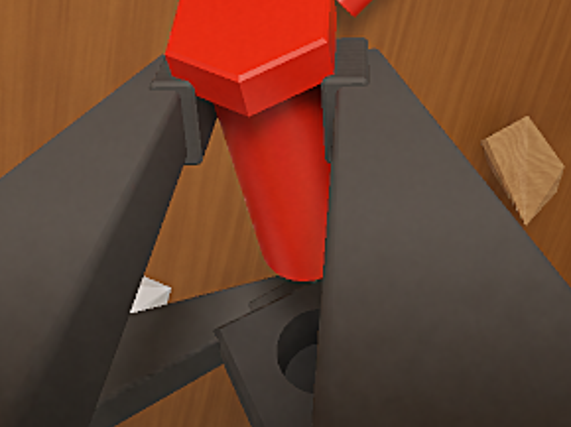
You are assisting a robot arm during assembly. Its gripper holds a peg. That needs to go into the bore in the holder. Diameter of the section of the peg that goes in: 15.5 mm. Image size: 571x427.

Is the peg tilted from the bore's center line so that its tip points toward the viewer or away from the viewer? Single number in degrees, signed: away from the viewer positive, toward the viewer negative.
-3
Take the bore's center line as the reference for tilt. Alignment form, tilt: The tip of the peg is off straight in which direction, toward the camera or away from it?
The tip is off straight by 3° toward the camera.
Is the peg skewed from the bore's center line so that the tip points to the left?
no
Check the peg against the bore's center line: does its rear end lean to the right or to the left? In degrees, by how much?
4° left
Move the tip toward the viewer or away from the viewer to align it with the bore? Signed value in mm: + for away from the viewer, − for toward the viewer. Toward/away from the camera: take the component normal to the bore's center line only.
-5
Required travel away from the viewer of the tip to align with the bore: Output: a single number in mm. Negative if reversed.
-5
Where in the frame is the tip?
[307, 239]
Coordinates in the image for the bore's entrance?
[320, 350]
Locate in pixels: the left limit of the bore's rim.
[276, 355]
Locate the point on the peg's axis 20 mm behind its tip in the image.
[286, 160]
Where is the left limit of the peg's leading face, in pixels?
[261, 247]
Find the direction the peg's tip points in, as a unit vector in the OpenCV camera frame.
[0.18, 0.74, 0.65]
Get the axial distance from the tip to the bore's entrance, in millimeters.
29
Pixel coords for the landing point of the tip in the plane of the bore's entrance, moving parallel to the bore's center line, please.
[318, 325]
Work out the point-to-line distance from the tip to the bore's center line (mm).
5
